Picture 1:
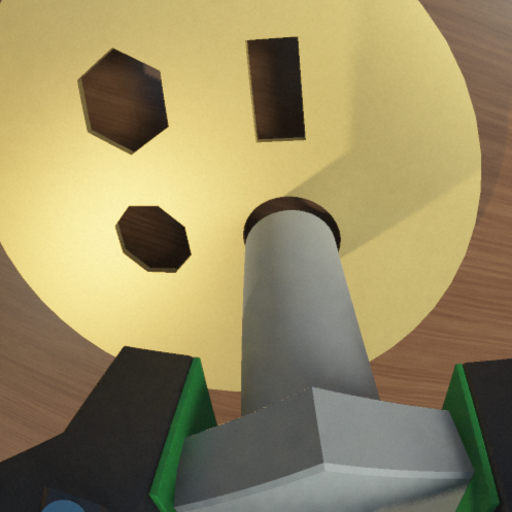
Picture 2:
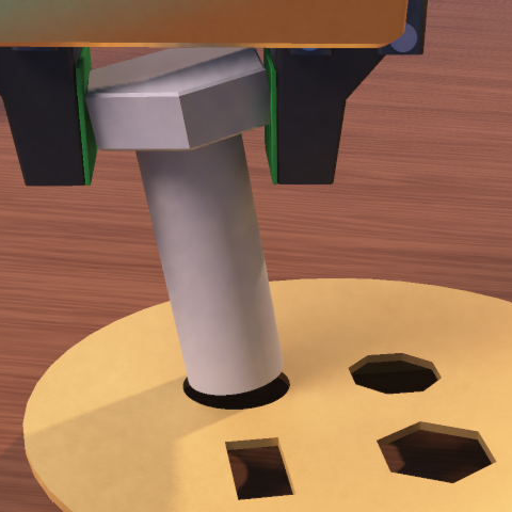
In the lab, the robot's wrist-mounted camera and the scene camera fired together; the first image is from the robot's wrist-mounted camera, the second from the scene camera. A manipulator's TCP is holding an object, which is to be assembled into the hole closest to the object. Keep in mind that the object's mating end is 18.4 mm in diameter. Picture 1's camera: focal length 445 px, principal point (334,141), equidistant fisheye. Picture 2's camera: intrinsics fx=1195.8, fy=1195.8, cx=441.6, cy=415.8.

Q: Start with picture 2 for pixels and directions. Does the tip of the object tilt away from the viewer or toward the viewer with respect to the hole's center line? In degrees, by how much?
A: 0 degrees

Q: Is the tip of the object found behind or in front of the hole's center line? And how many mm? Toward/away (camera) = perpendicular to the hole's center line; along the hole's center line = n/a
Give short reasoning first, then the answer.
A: Picture 2: tip at (236,371), hole at (236,384)
Picture 1: tip at (290,249), hole at (291,239)
Let g be the gap along the axis, d the offset away from picture 2's camera, and s the offset to the right in picture 2
s ≈ 0.0 mm
In picture 2 it looks 2.5 mm out along the axis: 0.89 g + 0.46 d = 2.5
In picture 1 it looks 2.0 mm out along the axis: 0.55 g + 0.83 d + 0.11 s = 2.0
Solving: g = 2.4 mm, d = 0.8 mm
Answer: behind, 0.8 mm

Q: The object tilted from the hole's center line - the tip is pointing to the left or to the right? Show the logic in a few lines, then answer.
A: Tip at (236,371)
50 mm back along its center line: (183,115)
If it were straight, that would be at (228,112)
The difference has a component of 45.1 px to the left
At about 5.92 px/mm, that's 45.1 / 5.92 = 7.6 mm
Its rear end leans asin(7.6 / 50) = 9° that way, so its tip points to the right
Answer: right
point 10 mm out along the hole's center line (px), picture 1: (286,268)
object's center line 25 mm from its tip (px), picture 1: (300,335)
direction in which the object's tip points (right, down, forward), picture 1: [-0.15, -0.34, 0.93]
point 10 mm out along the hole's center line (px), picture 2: (235,337)
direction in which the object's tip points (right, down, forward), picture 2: [0.09, 0.86, 0.50]
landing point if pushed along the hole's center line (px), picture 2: (236,382)
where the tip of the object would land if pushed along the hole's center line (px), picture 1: (291,243)

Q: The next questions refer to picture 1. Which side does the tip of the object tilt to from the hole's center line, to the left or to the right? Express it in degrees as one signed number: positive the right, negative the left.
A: -9

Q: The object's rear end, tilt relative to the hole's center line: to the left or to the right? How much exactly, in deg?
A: right, 9 degrees
